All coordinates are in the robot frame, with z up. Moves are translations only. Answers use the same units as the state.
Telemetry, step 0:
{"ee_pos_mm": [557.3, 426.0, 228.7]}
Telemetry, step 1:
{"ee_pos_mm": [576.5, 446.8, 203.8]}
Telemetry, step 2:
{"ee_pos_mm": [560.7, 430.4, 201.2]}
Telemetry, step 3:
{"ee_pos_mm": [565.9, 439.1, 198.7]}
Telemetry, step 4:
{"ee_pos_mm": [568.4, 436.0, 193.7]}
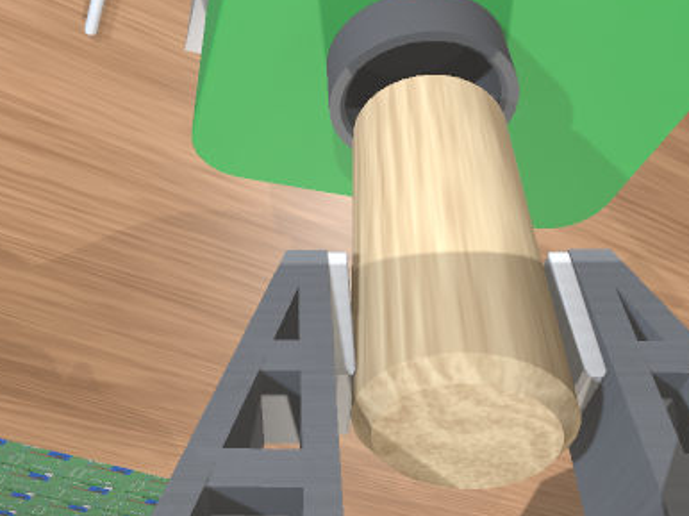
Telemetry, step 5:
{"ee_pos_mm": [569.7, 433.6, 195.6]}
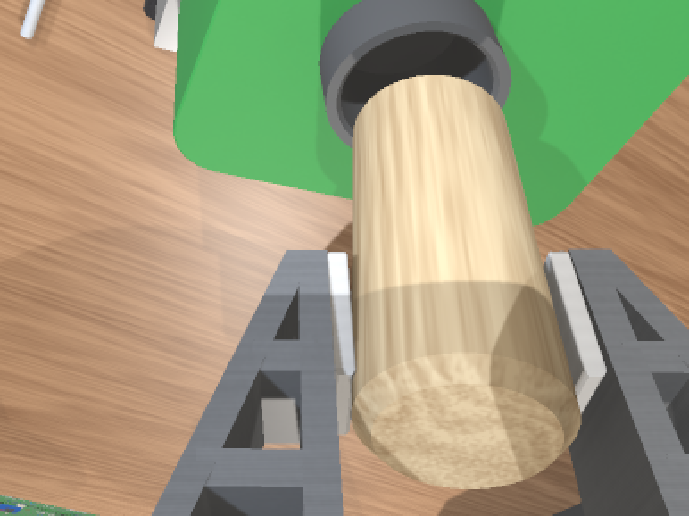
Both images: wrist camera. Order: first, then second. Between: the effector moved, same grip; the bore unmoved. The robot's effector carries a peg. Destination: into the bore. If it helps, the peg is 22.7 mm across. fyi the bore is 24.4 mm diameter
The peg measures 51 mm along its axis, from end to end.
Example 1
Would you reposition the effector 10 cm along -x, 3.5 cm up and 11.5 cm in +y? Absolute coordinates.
[469.7, 548.6, 230.6]
